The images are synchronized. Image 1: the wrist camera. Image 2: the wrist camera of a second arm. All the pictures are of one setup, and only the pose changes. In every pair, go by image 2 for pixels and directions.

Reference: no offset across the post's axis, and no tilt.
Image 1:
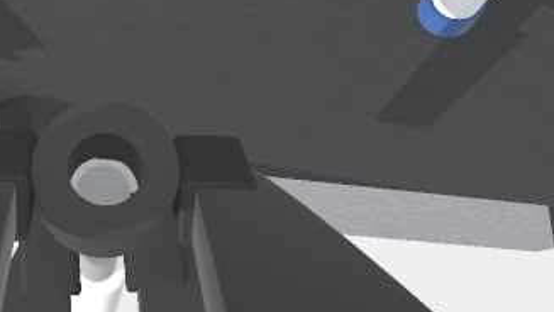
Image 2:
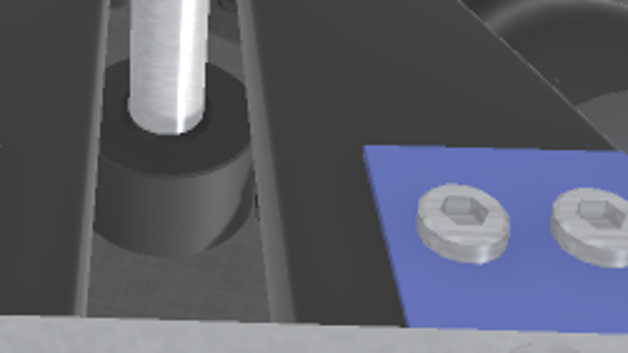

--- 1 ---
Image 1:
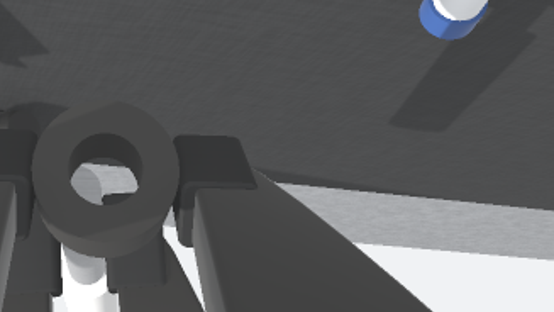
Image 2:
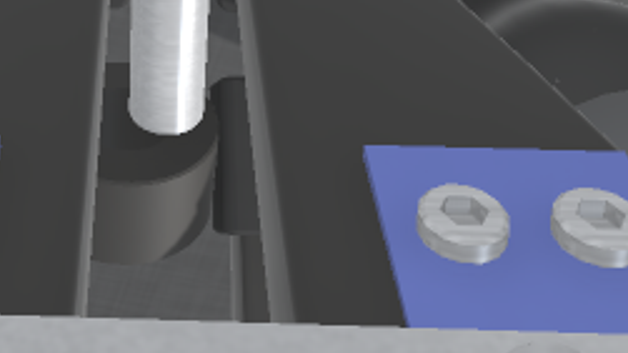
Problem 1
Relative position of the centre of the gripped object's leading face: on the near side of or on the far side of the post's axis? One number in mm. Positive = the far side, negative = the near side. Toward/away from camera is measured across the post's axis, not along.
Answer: -0.5

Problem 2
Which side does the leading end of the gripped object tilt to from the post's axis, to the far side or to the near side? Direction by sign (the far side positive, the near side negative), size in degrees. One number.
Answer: 1

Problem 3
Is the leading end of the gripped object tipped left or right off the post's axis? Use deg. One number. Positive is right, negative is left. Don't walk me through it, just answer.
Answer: 2

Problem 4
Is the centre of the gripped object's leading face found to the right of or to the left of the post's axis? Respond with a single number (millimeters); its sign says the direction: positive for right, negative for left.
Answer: -4.5
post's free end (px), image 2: [166, 109]
